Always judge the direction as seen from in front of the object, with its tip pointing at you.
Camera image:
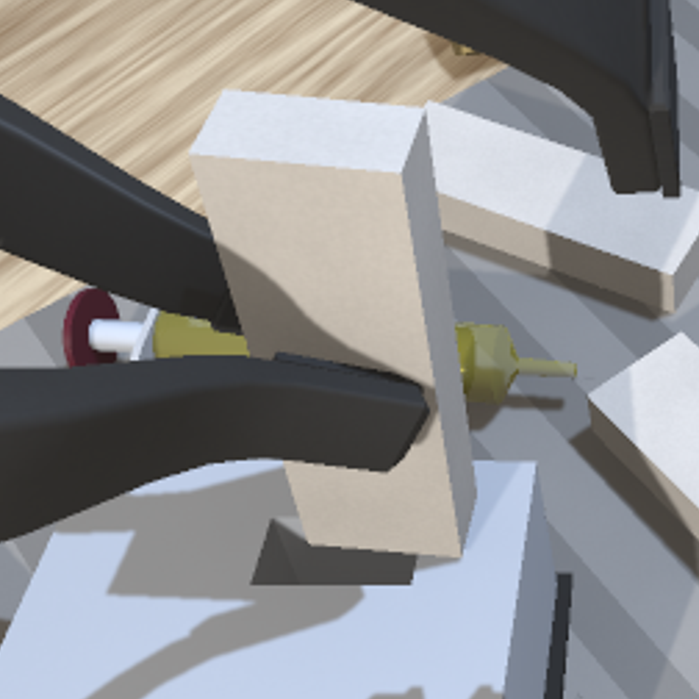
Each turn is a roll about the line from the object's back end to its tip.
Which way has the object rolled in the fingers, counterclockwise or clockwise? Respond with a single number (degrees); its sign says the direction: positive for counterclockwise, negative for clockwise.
29
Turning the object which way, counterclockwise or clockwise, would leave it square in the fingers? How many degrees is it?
Clockwise, 29 degrees
